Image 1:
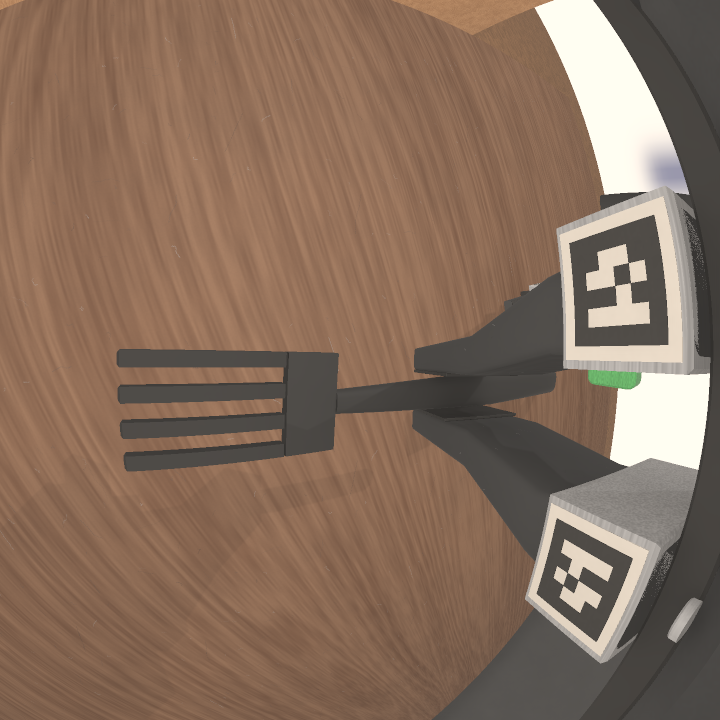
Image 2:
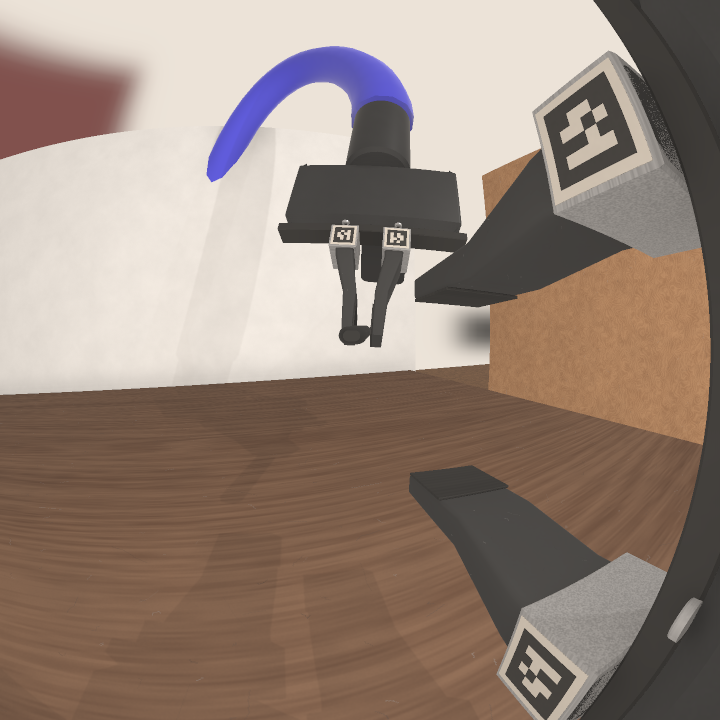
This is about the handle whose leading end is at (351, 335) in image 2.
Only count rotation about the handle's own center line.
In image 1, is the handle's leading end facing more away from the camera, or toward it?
Away
